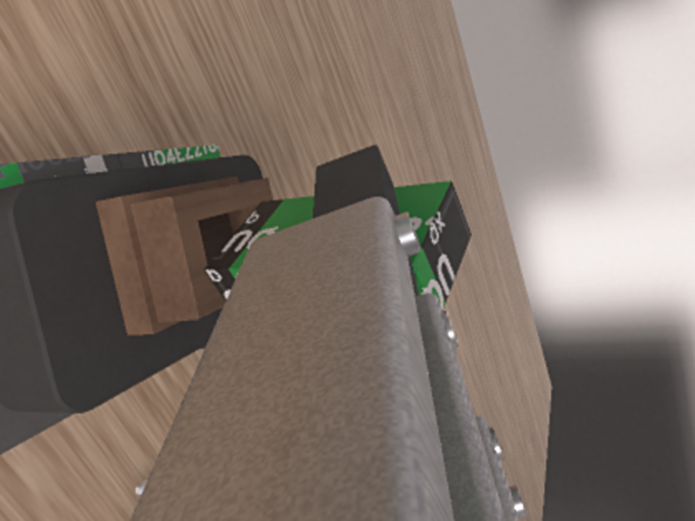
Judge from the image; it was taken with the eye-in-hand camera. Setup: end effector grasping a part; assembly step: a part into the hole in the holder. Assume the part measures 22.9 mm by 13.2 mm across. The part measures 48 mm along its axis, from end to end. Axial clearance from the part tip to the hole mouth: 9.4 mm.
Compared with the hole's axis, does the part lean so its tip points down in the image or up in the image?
up
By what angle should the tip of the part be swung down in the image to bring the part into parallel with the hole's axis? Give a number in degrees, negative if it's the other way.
+3
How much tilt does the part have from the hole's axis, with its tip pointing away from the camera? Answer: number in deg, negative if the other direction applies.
+6
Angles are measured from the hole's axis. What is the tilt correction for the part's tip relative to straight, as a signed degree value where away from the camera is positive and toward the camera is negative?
-6°
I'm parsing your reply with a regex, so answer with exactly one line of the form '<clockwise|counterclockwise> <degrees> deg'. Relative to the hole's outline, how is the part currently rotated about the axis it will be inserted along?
counterclockwise 28 deg
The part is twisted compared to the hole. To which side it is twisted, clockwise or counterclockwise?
Counterclockwise
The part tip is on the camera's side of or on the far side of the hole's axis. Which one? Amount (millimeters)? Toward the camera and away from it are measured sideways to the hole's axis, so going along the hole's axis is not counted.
camera's side, 9.0 mm
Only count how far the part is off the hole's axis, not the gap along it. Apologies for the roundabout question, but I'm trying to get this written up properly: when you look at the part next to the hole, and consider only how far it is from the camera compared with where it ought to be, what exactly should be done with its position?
Move it farther from the camera
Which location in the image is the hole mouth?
x=237, y=240
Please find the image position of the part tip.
x=247, y=256
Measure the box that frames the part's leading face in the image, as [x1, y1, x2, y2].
[202, 201, 285, 315]
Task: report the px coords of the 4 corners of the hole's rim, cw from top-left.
x=197, y=220, x=260, y=203, x=271, y=257, x=211, y=282
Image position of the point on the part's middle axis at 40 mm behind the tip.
x=408, y=249
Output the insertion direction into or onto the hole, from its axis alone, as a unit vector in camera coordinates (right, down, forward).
[-0.89, 0.13, 0.44]
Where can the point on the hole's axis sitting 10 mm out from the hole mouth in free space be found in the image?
x=271, y=235
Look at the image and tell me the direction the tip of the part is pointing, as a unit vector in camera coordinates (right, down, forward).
[-0.85, 0.07, 0.53]
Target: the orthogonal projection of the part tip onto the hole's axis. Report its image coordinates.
x=269, y=236
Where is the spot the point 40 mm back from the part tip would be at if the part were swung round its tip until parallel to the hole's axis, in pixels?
x=415, y=235
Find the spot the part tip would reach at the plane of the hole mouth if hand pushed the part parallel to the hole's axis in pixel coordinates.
x=214, y=260
